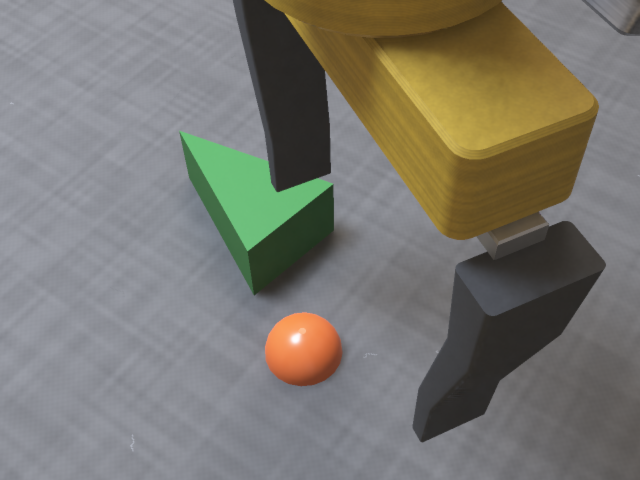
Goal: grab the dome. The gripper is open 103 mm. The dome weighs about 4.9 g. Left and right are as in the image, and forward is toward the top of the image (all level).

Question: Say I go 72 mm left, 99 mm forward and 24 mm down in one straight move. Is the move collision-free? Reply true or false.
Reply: true
